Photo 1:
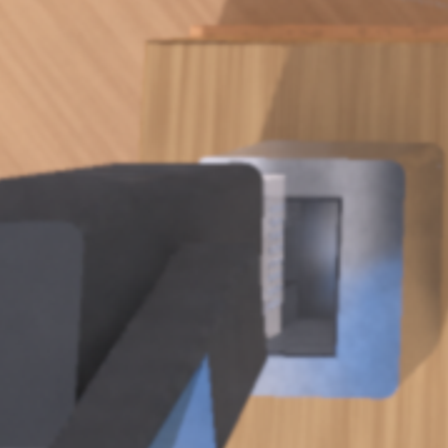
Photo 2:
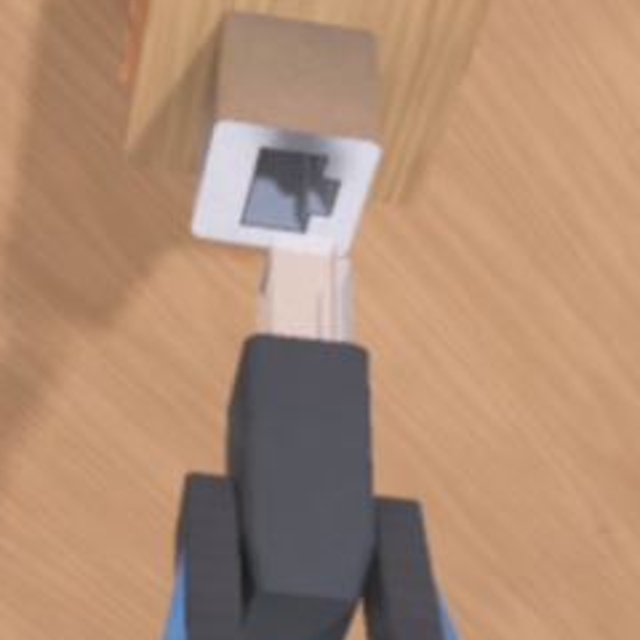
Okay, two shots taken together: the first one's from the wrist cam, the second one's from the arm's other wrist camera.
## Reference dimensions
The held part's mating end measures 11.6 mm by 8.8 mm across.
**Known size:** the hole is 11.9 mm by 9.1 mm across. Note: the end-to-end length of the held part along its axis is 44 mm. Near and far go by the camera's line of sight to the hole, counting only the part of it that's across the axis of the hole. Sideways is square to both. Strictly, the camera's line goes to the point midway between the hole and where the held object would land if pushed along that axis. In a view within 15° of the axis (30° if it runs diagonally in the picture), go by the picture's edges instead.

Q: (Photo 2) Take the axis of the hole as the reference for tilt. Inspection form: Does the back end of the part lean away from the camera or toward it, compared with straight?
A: The back end leans 2° away from the camera.
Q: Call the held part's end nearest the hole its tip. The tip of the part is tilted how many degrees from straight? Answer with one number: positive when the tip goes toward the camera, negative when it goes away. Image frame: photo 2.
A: +2°
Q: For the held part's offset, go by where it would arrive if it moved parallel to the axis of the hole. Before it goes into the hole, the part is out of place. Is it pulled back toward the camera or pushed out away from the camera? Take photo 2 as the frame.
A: Pushed out
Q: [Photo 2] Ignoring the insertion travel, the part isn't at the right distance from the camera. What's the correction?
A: Bring it closer to the camera.
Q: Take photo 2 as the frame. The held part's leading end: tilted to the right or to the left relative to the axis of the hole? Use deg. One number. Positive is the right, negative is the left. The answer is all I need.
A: -1
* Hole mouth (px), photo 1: (294, 276)
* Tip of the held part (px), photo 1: (242, 252)
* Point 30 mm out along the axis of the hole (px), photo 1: (175, 346)
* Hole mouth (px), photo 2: (283, 191)
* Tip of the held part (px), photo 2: (295, 267)
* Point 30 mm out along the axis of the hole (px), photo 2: (277, 406)
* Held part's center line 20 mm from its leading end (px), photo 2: (296, 418)
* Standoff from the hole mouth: 8.3 mm
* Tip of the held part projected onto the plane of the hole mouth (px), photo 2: (296, 211)
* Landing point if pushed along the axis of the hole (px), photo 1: (271, 238)
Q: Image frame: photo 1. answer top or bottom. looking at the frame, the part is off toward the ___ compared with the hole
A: top
